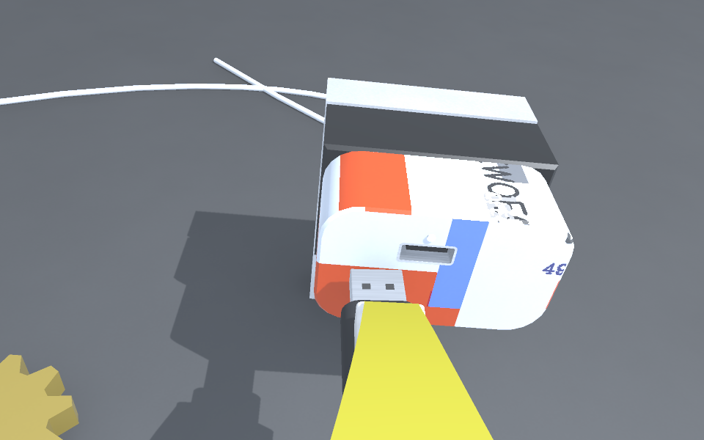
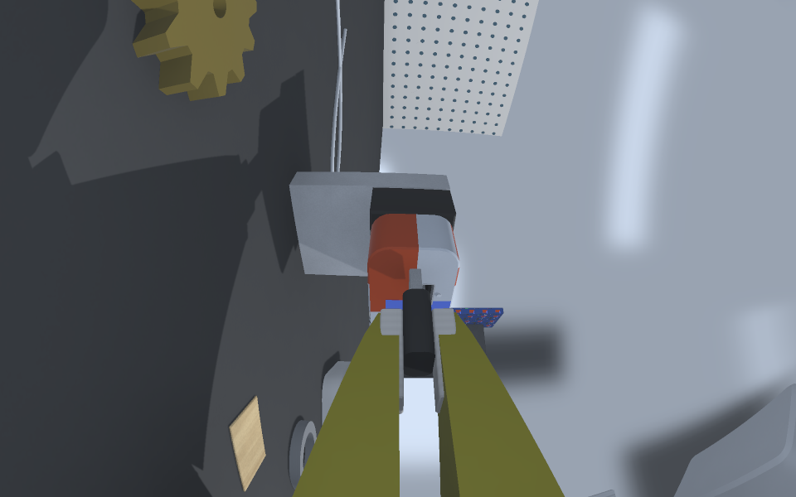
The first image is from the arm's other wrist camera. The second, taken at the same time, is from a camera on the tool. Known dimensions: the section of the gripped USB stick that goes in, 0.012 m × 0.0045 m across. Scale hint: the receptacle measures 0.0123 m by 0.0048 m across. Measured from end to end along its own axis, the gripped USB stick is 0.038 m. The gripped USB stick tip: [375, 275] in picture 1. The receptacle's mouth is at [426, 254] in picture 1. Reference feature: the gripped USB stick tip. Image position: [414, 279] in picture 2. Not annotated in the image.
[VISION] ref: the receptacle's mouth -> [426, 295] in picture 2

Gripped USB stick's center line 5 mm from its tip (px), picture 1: [376, 291]
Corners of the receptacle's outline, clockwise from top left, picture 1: [402, 244], [455, 248], [450, 263], [398, 259]
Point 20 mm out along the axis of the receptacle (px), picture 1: [437, 321]
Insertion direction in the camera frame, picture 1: [0.00, -0.63, 0.78]
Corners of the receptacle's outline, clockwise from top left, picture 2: [422, 284], [434, 285], [431, 304], [420, 304]
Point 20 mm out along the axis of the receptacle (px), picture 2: [430, 333]
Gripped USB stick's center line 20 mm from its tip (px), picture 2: [416, 320]
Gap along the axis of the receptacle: 2.1 mm
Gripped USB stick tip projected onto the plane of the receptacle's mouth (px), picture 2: [414, 275]
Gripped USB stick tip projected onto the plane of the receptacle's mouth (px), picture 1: [375, 269]
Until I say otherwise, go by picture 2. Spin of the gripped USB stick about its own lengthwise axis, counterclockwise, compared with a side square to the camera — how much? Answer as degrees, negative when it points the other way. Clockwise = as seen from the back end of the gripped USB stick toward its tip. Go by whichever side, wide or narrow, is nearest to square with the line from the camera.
-4
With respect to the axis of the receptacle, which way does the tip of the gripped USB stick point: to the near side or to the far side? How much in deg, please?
Near side, 2°
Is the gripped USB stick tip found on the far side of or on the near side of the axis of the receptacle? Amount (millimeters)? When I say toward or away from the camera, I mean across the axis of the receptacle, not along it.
Near side, 11.9 mm
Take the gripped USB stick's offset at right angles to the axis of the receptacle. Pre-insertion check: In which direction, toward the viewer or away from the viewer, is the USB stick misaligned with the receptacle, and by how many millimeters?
Toward the viewer, 11.9 mm
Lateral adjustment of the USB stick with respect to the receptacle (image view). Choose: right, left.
Right
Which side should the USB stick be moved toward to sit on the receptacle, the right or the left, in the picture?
right
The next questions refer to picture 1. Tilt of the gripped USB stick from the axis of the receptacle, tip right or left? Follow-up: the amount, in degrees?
Left, 2°
